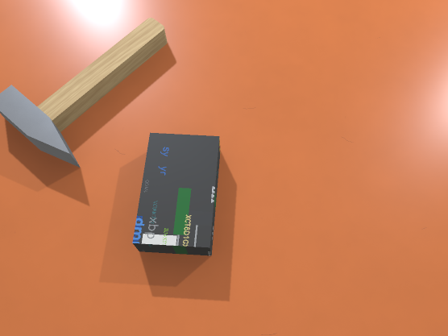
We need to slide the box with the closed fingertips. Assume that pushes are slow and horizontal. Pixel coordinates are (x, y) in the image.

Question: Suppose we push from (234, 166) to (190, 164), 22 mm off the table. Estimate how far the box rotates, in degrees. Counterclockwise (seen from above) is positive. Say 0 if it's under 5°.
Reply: 20
